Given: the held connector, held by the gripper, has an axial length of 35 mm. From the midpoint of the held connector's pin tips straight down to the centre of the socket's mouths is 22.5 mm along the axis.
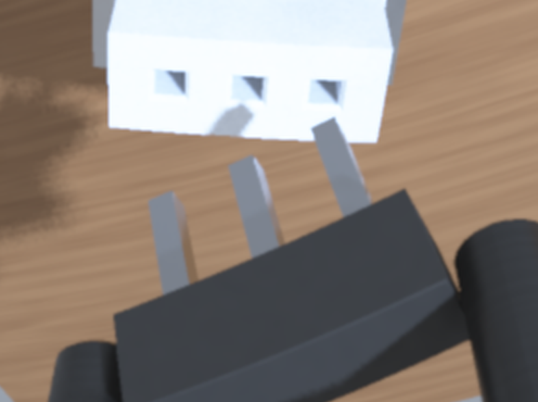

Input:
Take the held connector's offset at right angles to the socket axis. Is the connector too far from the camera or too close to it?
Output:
Too close to the camera, by 4.2 mm.

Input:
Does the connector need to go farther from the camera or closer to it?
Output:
Farther from the camera, by 4.2 mm.

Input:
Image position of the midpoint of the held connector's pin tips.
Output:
(245, 168)

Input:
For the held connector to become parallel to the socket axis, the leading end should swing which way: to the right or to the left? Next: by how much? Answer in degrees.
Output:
11 degrees right

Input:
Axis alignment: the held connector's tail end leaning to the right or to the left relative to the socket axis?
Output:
right

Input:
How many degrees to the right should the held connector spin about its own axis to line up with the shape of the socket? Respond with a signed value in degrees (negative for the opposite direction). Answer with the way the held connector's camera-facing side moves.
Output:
29

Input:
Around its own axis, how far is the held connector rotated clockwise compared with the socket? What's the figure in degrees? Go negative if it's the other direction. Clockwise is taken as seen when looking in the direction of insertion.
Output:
-29

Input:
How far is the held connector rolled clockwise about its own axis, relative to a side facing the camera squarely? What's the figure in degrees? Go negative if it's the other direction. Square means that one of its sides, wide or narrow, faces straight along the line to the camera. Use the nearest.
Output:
-14

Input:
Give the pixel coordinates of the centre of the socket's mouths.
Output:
(247, 91)

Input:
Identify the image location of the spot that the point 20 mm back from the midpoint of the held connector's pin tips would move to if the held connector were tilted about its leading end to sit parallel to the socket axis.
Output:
(243, 278)

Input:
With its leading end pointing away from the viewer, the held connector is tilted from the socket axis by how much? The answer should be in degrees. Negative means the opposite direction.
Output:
-1

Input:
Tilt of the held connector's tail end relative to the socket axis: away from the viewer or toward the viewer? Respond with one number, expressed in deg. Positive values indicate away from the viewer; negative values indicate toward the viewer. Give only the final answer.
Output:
1

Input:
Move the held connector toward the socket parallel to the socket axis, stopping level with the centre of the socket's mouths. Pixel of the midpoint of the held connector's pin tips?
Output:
(247, 69)

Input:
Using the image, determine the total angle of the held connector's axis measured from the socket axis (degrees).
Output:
11
